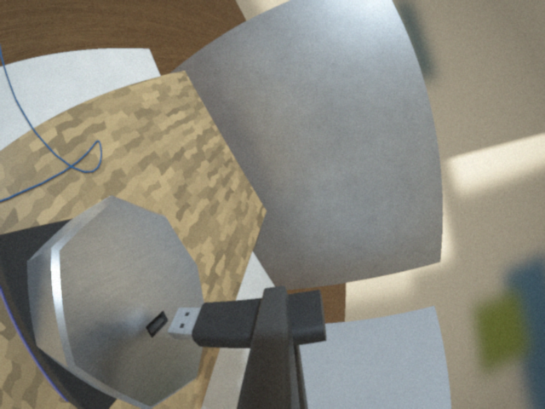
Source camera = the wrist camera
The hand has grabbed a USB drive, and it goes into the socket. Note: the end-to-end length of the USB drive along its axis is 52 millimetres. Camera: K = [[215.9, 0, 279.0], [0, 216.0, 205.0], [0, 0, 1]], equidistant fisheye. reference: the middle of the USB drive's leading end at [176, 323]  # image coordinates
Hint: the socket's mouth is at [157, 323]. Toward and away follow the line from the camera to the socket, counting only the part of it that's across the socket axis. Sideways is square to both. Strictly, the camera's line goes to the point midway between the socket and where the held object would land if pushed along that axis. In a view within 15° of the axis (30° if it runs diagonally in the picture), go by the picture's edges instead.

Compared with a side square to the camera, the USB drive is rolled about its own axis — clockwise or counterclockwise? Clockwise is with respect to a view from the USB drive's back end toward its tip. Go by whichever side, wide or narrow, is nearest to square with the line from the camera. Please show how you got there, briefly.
Across its tip, its midline runs from [170, 335] to [181, 310]
Square to the camera, that would run from [176, 338] to [175, 307]
So it's rolled about 35° clockwise
Answer: Clockwise

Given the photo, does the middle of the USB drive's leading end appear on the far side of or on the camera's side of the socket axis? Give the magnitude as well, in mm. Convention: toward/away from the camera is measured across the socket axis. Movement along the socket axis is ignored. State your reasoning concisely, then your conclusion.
Tip at [176, 323], socket at [157, 323]
Gap along the axis ≈ 8.6 mm
Pushed straight in, it lands at [160, 323]
Its miss has a component of 2.6 px away from the camera
Scale that way ≈ 1.76 px/mm
Offset = 2.6 / 1.76 = 1.5 mm
Answer: 1.5 mm to the far side

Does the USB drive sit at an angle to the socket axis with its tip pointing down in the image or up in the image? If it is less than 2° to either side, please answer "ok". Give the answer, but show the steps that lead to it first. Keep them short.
Tip at [176, 323]
50 mm back along its center line: [315, 315]
If it were straight, that would be at [313, 305]
The difference has a component of 10.3 px down in the image
At about 3.32 px/mm, that's 10.3 / 3.32 = 3.1 mm
Its back end leans asin(3.1 / 50) = 4° that way, so its tip points up in the image
Answer: Up

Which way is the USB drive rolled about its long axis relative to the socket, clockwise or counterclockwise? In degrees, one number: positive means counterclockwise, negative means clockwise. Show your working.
Across its tip, its midline runs from [170, 335] to [181, 310]
Matched to the socket, that would run from [167, 332] to [184, 314]
So it's rolled about 19° counterclockwise
Answer: 19
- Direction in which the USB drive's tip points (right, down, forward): [-0.96, 0.23, 0.17]
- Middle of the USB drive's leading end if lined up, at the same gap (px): [173, 323]
